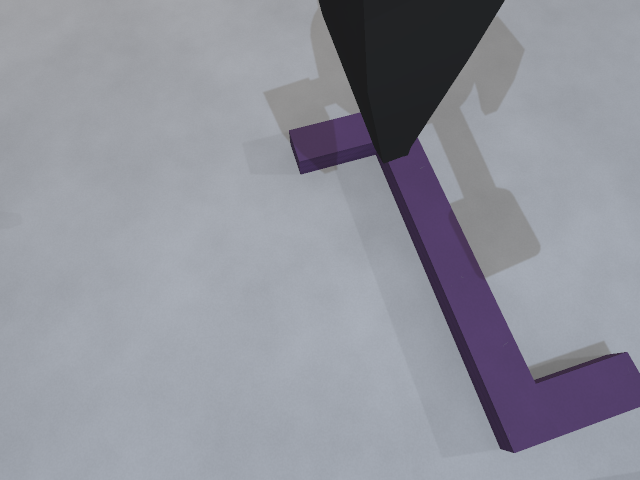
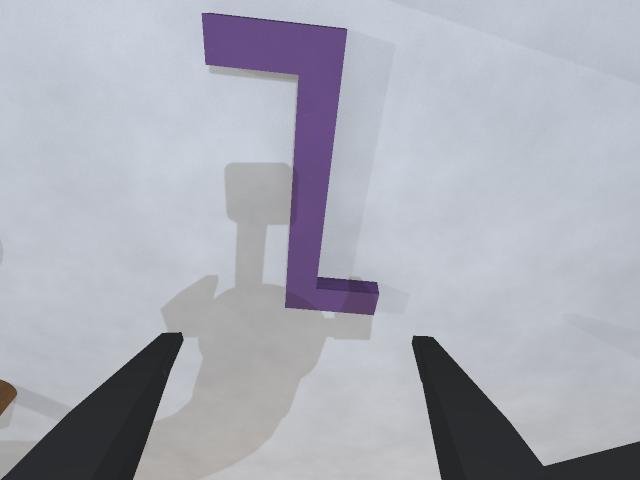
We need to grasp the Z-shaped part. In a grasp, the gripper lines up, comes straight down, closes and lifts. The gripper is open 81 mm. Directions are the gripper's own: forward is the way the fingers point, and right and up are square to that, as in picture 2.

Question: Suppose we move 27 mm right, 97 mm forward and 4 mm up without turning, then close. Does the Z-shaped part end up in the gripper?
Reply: Yes

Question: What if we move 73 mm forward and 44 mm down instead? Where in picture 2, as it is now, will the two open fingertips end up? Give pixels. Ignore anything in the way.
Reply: (241, 290) and (377, 291)

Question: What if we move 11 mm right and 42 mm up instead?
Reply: (189, 236) and (472, 238)

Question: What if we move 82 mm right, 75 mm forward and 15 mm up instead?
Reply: (388, 201) and (550, 202)

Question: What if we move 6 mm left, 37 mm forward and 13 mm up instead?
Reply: (193, 245) and (385, 247)

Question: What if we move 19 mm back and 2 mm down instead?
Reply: (163, 387) and (423, 391)

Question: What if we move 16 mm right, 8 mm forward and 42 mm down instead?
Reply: (245, 386) and (430, 389)
